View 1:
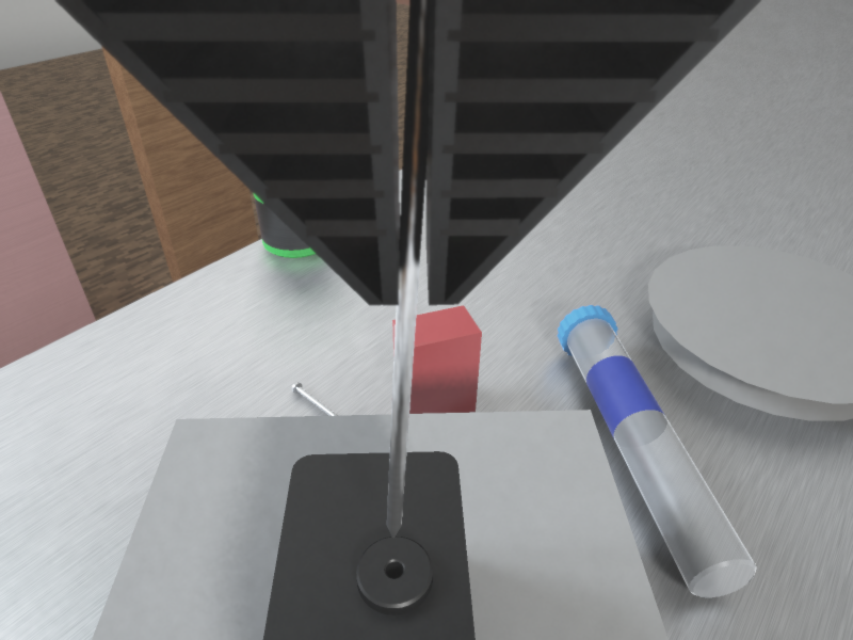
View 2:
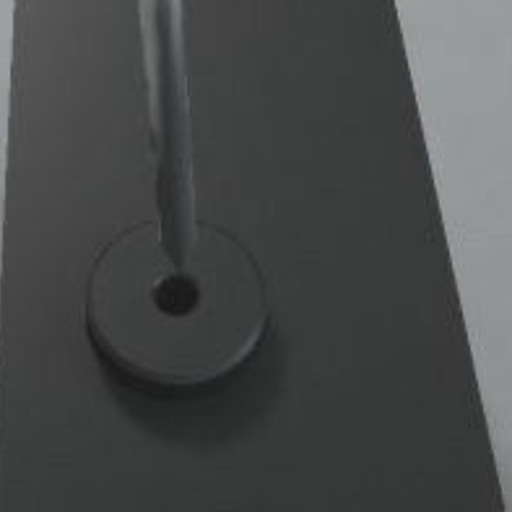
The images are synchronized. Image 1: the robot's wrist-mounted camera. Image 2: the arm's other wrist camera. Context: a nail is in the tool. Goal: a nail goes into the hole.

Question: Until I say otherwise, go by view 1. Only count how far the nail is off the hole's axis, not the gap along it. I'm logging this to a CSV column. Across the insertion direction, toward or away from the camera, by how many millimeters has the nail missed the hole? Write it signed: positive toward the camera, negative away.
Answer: -1.9

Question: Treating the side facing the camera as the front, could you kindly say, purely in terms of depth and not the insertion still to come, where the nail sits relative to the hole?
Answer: Behind it

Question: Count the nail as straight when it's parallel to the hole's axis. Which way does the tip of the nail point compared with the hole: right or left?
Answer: Left
